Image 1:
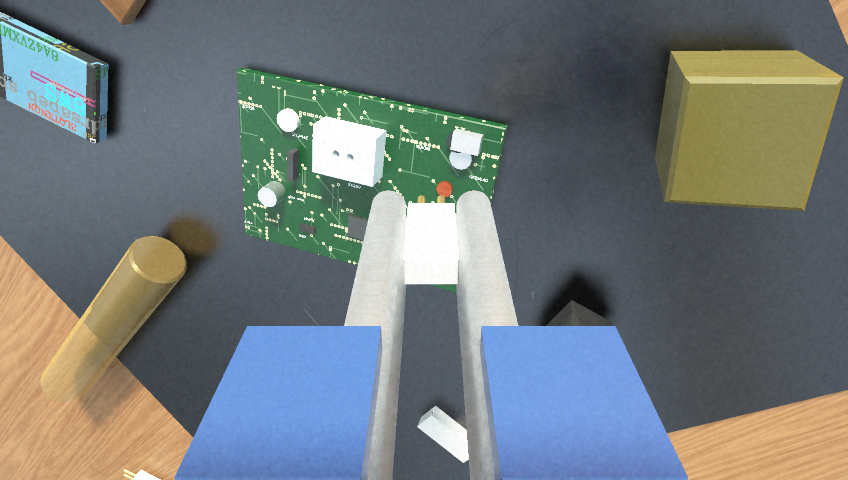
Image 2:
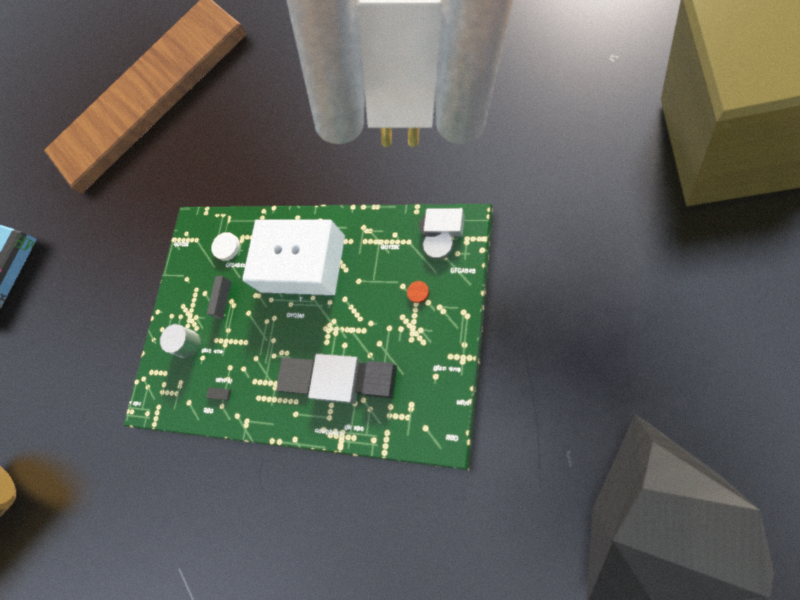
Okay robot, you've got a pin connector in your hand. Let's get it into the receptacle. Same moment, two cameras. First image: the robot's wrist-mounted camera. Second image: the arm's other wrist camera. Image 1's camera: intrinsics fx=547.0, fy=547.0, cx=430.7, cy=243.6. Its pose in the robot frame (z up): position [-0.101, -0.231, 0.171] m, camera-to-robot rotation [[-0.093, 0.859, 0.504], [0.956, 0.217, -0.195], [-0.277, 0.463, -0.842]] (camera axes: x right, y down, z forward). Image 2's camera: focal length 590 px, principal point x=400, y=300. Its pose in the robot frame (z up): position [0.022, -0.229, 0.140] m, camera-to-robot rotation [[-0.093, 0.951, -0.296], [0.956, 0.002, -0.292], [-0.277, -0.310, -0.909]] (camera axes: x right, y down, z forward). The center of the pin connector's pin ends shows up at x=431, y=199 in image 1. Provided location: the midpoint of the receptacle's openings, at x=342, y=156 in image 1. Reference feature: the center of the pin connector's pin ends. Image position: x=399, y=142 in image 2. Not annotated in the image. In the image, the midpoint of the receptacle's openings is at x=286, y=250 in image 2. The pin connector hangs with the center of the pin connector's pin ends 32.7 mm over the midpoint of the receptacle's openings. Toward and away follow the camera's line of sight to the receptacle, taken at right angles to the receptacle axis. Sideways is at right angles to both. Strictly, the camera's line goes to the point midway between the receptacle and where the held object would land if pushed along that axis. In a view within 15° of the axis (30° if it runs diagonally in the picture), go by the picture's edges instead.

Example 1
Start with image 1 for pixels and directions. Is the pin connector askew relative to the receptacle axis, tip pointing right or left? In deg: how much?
Left, 16 degrees
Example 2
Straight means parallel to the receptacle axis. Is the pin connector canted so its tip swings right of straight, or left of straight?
Left
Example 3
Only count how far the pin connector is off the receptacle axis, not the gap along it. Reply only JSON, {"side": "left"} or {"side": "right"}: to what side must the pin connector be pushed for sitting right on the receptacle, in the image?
{"side": "left"}
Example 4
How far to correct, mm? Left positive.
39.9 mm
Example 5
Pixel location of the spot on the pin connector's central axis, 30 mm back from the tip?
x=431, y=257
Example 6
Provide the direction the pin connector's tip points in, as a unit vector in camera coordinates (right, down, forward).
[0.00, -0.48, 0.88]
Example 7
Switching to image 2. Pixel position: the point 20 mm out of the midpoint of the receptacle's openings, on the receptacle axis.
x=246, y=215
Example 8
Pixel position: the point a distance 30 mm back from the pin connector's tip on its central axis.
x=399, y=21
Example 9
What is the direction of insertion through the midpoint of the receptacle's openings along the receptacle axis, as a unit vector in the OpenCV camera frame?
[0.28, 0.31, 0.91]
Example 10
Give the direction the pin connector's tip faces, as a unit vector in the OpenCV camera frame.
[0.00, 0.32, 0.95]
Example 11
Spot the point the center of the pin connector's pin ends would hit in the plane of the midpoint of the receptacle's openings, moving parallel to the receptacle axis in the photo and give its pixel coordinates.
x=437, y=217
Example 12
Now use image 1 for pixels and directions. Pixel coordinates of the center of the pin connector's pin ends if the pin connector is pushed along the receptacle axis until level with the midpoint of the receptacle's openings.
x=460, y=157
